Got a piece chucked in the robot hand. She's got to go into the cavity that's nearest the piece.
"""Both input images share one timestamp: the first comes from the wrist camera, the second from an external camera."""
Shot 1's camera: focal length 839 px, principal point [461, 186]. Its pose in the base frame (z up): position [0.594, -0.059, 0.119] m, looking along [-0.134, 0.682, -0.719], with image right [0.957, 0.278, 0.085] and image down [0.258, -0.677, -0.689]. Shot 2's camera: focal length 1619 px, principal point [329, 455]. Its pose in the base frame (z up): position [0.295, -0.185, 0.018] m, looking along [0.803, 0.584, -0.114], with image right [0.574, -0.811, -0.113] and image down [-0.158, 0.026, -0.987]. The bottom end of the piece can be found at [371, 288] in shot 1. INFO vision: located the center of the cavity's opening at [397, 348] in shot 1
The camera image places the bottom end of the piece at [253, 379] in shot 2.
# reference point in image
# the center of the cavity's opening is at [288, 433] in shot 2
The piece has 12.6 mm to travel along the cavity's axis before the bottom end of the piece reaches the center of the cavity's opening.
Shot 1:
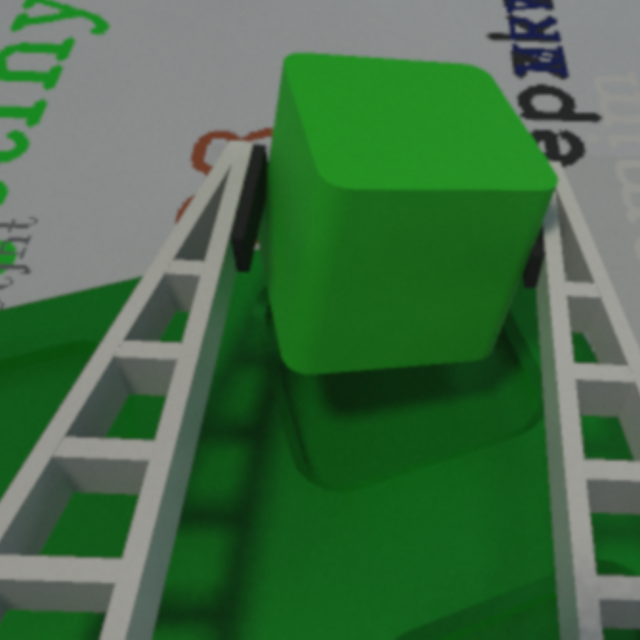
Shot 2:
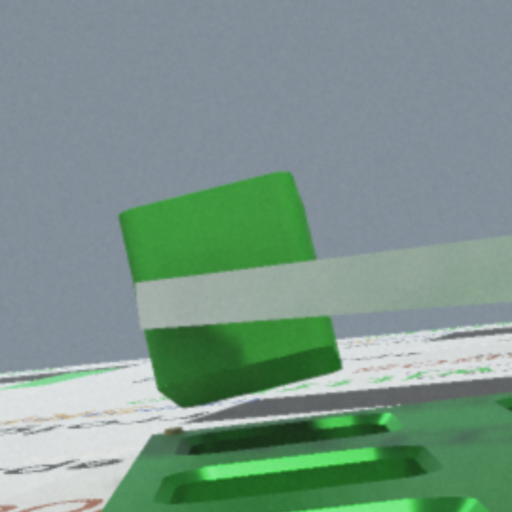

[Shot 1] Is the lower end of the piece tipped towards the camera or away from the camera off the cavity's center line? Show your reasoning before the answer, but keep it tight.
If it were straight, the piece would be seen about 37° from end-on
It's seen about 48° from end-on
Its top leans 48 - 37 = 11° away from the camera, so its lower end points towards the camera
So: towards
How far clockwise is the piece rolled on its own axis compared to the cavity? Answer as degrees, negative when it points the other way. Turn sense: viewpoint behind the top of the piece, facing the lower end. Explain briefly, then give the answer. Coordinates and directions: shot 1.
Across its lower end, its midline runs from [268, 293] to [465, 284]
Matched to the cavity, that would run from [270, 299] to [462, 278]
So it's rolled about 5° clockwise
So: 5
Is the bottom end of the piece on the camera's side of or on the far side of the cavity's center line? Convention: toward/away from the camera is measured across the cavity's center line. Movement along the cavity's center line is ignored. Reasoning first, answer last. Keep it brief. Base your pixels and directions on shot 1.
Shot 1: lower end at [371, 288], cavity at [397, 348]
Shot 2: lower end at [253, 379], cavity at [288, 433]
Let g be the gap along the axis, d the offset away from shot 1's camera, and s the offset to the right in shot 1
s ≈ -5.1 mm
In shot 1 it looks 10.4 mm out along the axis: 0.54 g + 0.84 d + 0.02 s = 10.4
In shot 2 it looks 12.2 mm out along the axis: 1.0 g + 0.03 d + 0.09 s = 12.2
Solving: g = 12.5 mm, d = 4.5 mm
So: far side
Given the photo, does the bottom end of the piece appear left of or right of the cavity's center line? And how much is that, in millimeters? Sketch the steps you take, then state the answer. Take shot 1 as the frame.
Lower end at [371, 288], cavity at [397, 348]
Gap along the axis ≈ 12.6 mm
Pushed straight in, it lands at [371, 328]
Its miss has a component of 27.3 px left
Scale that way ≈ 5.3 px/mm
Offset = 27.3 / 5.3 = 5.2 mm
So: left, 5.2 mm
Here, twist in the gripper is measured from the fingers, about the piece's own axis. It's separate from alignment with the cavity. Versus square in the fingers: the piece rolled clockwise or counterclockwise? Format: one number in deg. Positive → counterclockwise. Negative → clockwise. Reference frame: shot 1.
18
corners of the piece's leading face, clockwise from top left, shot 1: [254, 224], [437, 221], [499, 358], [285, 376]
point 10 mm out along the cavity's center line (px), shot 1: [399, 317]
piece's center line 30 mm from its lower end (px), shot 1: [407, 153]
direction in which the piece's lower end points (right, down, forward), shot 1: [-0.25, 0.79, 0.56]
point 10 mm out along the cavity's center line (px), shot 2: [282, 386]
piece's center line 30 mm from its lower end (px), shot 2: [222, 243]
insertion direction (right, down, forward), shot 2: [0.11, 0.99, 0.11]
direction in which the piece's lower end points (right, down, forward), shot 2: [0.23, 0.97, -0.11]
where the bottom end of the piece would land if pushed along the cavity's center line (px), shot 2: [260, 437]
